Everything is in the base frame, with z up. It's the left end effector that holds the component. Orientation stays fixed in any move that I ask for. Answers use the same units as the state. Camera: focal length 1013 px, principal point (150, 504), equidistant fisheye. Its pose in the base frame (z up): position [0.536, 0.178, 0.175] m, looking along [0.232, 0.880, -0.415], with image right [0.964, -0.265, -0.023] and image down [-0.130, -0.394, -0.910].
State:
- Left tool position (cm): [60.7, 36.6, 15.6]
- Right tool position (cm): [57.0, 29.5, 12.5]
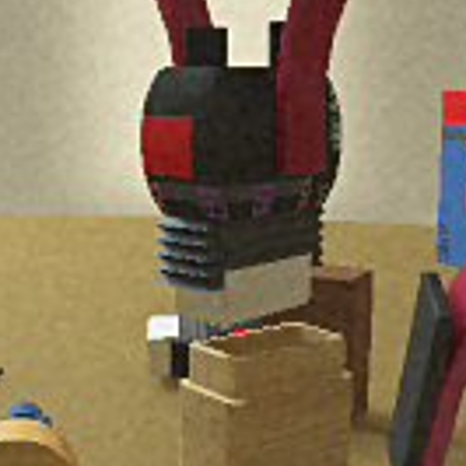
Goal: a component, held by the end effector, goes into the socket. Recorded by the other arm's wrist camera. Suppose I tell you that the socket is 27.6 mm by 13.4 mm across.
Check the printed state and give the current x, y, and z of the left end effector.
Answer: [60.7, 36.6, 15.6]
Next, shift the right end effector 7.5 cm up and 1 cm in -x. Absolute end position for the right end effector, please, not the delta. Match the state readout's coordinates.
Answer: [56.0, 29.5, 20.0]
